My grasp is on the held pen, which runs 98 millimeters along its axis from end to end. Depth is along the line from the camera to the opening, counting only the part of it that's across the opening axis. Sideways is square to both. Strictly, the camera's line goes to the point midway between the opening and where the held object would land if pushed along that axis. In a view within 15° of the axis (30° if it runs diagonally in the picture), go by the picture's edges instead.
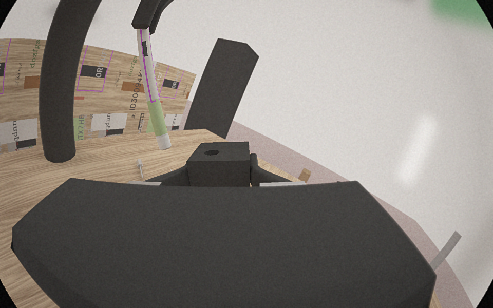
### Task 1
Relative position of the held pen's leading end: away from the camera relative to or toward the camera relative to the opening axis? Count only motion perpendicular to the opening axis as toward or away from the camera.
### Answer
away
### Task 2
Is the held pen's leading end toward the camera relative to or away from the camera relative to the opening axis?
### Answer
away
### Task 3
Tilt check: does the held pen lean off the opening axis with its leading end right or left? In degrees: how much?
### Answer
right, 7.4°
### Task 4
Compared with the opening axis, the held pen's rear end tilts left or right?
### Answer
left
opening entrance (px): [211, 152]
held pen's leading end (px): [165, 148]
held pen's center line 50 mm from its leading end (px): [147, 71]
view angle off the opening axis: 70.2°
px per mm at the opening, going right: 1.8
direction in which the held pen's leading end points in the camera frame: [0.15, 0.92, 0.37]
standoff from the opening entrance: 1.1 mm
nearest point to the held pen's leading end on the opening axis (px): [211, 150]
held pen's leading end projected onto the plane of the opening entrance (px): [166, 150]
